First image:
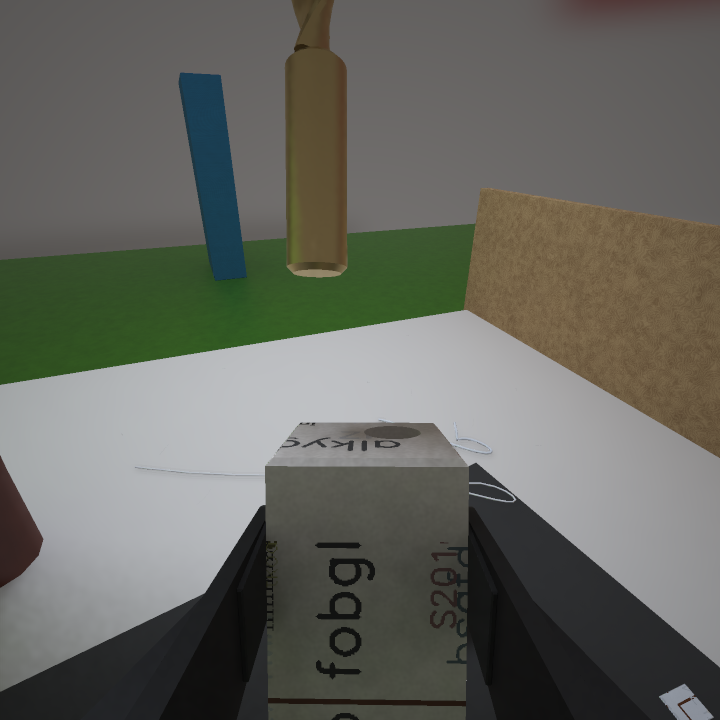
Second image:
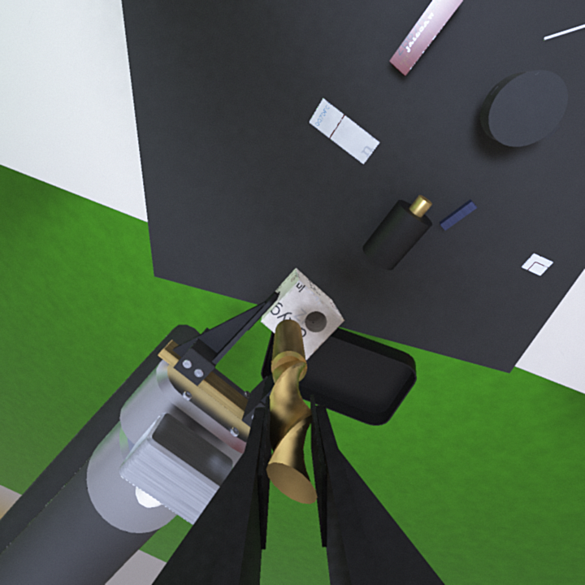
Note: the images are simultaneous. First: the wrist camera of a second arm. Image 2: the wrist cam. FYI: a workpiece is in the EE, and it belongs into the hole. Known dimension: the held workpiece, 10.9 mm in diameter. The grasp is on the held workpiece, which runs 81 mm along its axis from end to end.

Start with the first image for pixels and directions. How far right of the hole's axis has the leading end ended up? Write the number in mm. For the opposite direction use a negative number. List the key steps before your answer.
Leading end at (317, 273), hole at (392, 432)
Gap along the axis ≈ 30.2 mm
Pushed straight in, it lands at (318, 438)
Its miss has a component of 73.9 px left
Scale that way ≈ 5.23 px/mm
Offset = 73.9 / 5.23 = 14.1 mm
=> -14.1
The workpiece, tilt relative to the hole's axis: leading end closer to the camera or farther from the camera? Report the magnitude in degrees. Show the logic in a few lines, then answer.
Leading end at (317, 273)
30 mm back along its center line: (316, 102)
If it were straight, that would be at (316, 102)
The difference has a component of 0.0 px closer to the camera
At about 3.34 px/mm, that's 0.0 / 3.34 = 0.0 mm
Its tail end leans asin(0.0 / 30) = 0° that way
=> 0°
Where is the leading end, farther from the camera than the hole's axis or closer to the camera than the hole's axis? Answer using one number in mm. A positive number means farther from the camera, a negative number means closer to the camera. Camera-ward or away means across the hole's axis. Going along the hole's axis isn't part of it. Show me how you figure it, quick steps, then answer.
The first image: leading end at (317, 273), hole at (392, 432)
The second image: leading end at (288, 331), hole at (315, 321)
Let g be the gap along the axis, d the offset away from the first image's camera, and s the offset to the right in the first image
s ≈ -14.1 mm
In the first image it looks 28.0 mm out along the axis: 0.97 g + 0.23 d + 0.02 s = 28.0
In the second image it looks -11.9 mm across the axis (right is positive): 0.85 d + 0.53 s = -11.9
Solving: g = 30.4 mm, d = -5.2 mm
=> -5.2
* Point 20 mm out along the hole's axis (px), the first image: (392, 330)
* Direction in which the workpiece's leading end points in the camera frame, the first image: [0.00, 1.00, 0.05]
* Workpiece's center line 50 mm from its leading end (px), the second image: (289, 391)
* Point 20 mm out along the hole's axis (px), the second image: (319, 334)
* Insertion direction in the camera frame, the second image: [-0.02, -0.20, 0.98]
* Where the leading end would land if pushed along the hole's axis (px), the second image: (287, 312)
